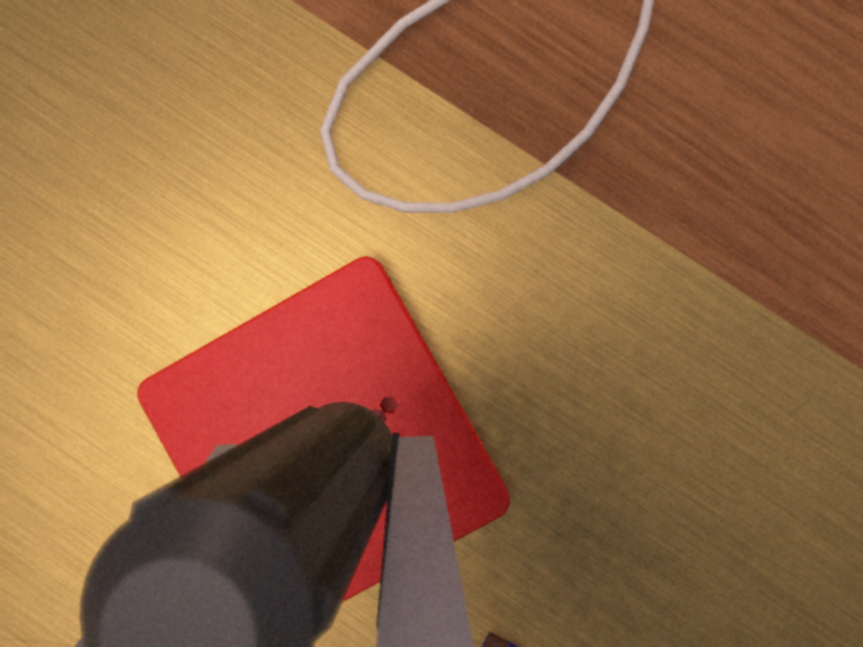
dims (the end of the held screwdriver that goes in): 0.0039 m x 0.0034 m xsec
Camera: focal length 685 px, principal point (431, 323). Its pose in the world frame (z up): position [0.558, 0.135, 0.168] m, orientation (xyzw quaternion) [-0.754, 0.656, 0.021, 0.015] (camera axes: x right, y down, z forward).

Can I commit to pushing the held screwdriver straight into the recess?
No. Roll the held screwdriver 8 deg anticlockwise, as seen from its back end. Then guide it straight in.
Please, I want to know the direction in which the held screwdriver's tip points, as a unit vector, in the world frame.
[0.00, 0.00, -1.00]
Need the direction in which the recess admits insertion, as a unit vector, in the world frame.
[0.00, 0.00, -1.00]
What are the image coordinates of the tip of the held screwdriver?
(377, 417)
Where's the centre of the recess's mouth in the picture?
(388, 405)
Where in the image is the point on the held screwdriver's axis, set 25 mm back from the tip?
(358, 438)
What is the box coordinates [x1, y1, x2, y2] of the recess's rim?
[379, 396, 397, 413]
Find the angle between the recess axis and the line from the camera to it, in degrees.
10
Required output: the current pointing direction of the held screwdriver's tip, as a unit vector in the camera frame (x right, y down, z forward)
[0.05, -0.01, 1.00]
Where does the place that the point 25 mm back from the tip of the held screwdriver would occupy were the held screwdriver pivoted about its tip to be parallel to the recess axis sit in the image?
(358, 438)
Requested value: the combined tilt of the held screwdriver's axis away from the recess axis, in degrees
0
